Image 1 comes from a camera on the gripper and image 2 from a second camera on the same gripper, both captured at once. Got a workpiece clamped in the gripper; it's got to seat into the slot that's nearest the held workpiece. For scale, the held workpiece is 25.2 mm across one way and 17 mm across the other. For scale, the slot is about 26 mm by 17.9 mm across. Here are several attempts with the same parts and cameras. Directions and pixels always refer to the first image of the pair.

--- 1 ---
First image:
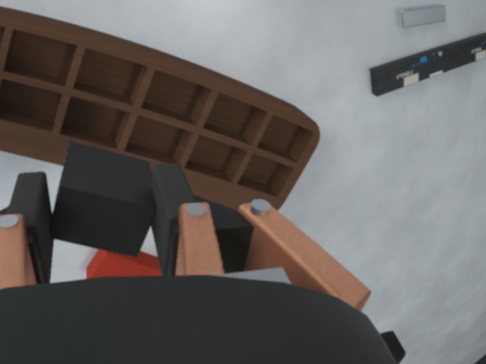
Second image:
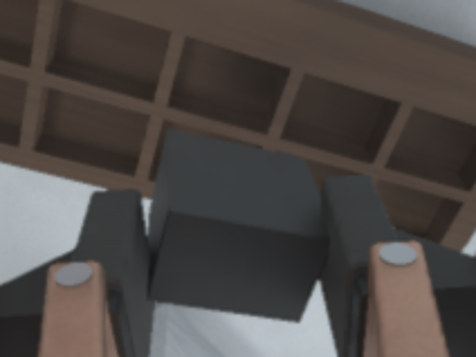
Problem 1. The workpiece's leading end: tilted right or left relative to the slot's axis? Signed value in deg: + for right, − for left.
3
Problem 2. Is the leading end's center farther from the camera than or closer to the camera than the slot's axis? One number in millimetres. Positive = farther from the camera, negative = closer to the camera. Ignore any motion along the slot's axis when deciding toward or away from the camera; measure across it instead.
-1.1
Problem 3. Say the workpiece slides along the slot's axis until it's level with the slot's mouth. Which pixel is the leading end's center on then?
[98, 120]

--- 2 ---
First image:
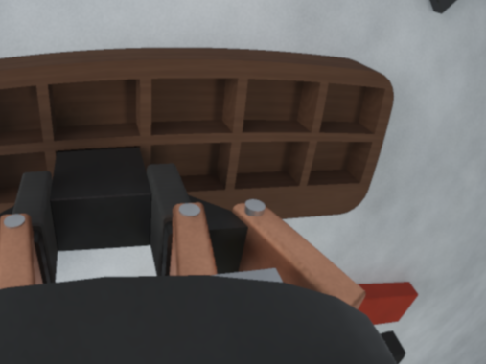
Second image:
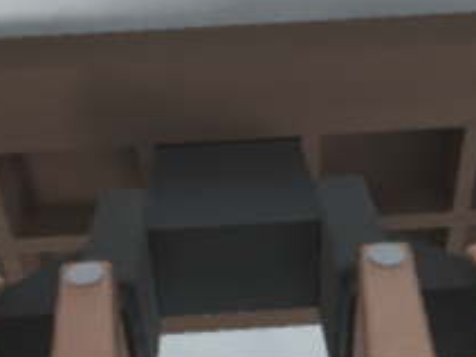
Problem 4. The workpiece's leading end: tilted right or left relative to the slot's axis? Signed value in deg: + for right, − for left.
0
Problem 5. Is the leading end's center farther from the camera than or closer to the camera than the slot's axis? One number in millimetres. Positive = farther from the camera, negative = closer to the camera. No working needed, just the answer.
0.0
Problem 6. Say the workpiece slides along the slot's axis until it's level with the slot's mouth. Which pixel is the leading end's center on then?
[99, 173]

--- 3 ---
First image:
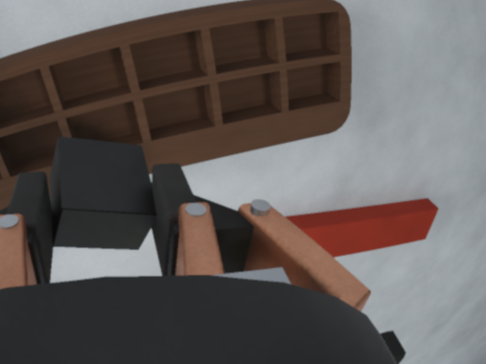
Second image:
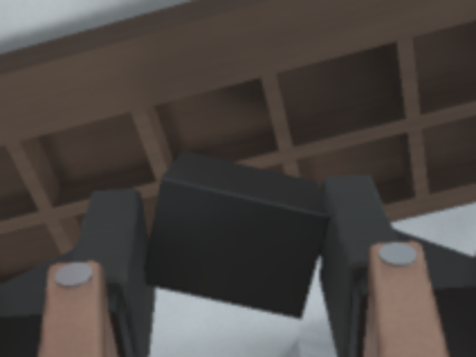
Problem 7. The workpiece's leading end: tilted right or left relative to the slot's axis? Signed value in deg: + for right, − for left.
-3
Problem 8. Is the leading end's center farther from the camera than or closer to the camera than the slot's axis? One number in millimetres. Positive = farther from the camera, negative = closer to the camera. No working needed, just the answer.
-3.2
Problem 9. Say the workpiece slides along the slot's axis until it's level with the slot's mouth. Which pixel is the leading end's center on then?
[92, 123]
